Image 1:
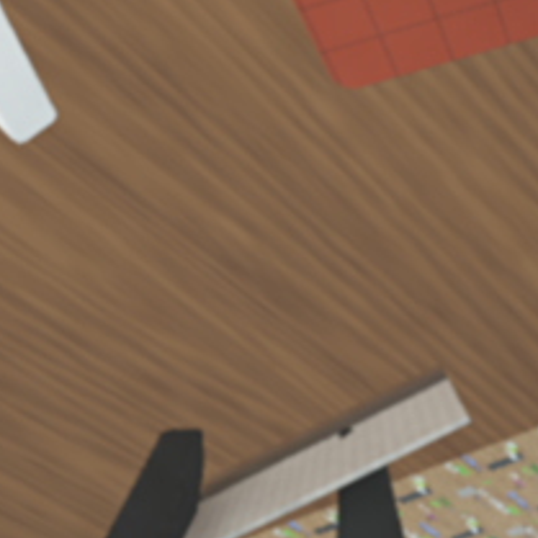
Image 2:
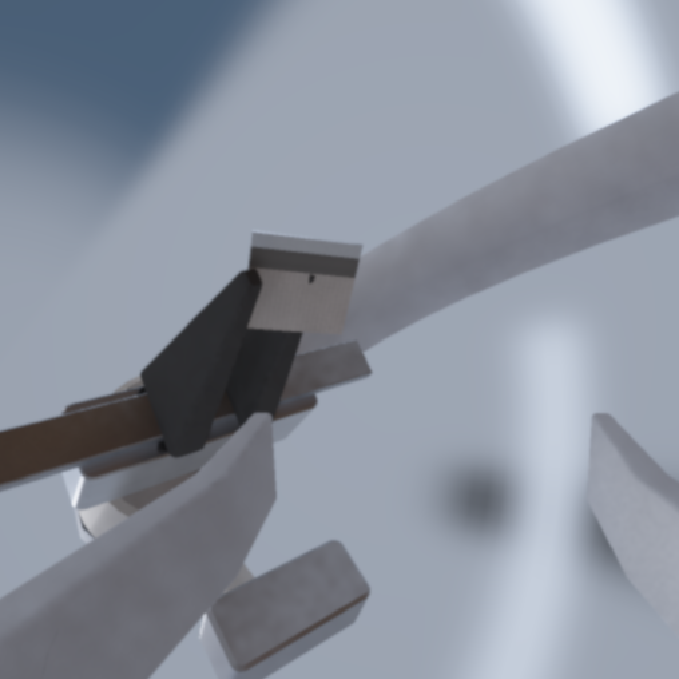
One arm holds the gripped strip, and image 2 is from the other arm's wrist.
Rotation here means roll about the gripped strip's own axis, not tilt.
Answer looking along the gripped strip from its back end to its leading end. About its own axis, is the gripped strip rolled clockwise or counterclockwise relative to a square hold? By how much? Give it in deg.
25.9° counterclockwise

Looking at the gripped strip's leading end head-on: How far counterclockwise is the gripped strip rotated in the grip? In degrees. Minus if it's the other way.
-25.9
